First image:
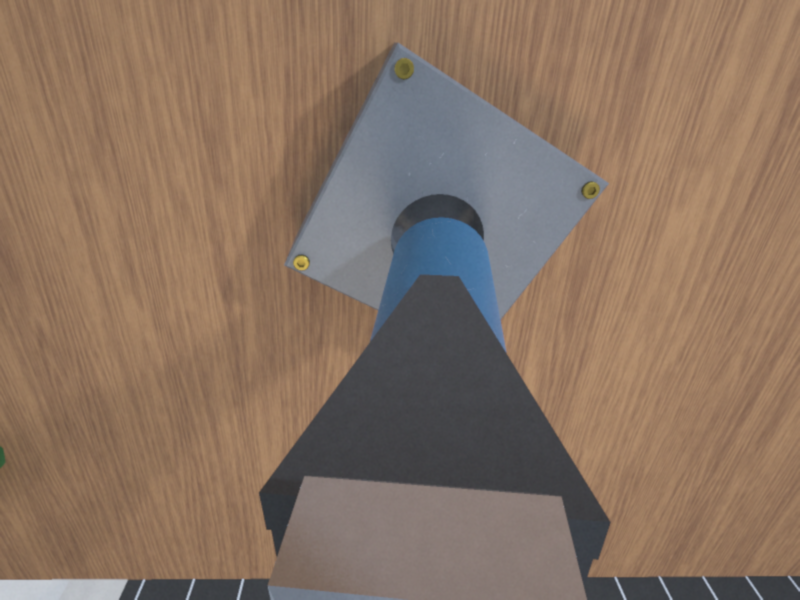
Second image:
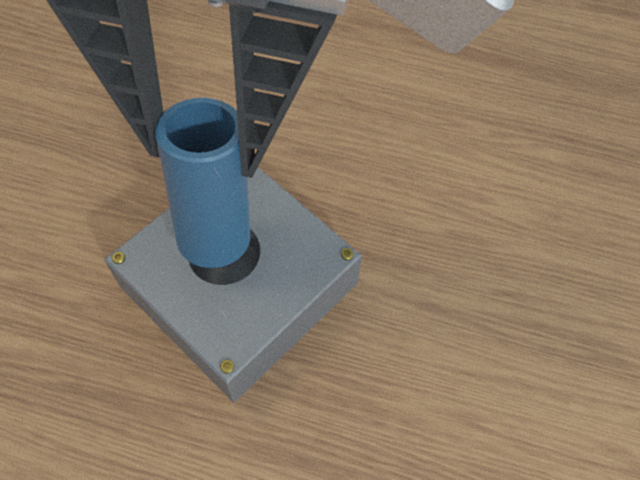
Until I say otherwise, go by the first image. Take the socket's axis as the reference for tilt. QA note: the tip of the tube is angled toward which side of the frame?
Right

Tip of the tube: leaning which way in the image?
Right

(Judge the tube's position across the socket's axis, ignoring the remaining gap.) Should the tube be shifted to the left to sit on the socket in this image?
No

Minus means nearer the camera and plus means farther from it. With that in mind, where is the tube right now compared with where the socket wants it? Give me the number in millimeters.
+3.7 mm

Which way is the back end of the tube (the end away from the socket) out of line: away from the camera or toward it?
Toward it

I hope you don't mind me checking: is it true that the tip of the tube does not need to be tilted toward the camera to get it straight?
No

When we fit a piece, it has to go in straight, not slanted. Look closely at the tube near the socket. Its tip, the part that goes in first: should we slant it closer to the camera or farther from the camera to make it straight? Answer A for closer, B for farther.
A
